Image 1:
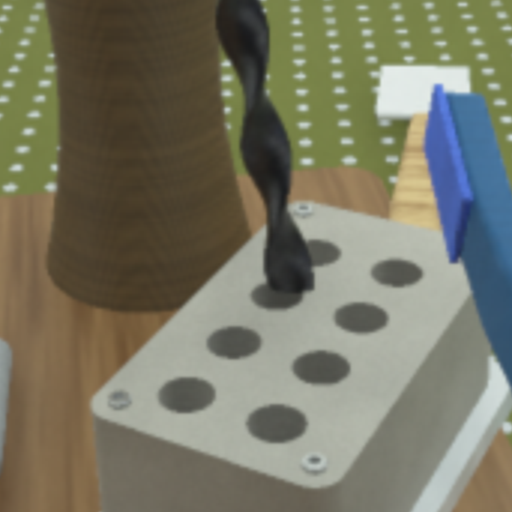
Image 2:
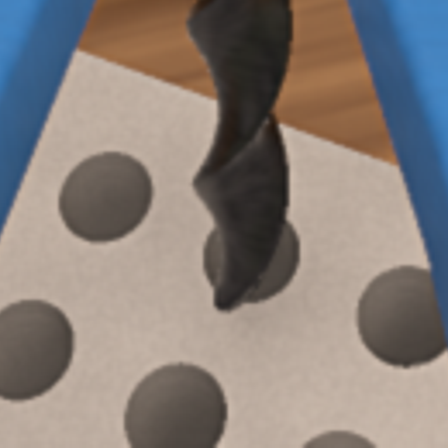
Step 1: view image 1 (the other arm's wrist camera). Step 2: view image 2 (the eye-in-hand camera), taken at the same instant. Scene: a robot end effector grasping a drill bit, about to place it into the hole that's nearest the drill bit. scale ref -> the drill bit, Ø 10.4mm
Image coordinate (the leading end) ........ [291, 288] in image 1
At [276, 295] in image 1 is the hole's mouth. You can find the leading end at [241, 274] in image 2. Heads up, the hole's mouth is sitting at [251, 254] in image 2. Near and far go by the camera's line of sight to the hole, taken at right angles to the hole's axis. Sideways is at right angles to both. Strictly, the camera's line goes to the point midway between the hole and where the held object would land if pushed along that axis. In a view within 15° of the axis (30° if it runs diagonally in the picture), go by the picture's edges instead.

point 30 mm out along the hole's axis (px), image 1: [274, 170]
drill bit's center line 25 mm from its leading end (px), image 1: [270, 177]
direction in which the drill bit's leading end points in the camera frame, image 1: [0.20, 0.94, 0.28]
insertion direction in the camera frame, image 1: [0.06, 0.90, 0.44]
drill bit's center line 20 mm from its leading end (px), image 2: [240, 167]
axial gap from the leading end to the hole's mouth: 2.3 mm
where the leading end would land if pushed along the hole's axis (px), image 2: [245, 282]
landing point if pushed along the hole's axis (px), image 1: [292, 297]
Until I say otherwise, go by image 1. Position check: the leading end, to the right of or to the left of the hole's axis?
right
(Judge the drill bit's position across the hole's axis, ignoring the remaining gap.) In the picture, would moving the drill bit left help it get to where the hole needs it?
Yes
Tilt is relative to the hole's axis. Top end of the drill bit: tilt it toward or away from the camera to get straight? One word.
toward
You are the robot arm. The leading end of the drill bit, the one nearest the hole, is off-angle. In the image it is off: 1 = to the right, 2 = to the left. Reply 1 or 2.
1
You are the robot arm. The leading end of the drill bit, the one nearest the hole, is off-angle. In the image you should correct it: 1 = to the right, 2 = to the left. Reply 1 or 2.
2
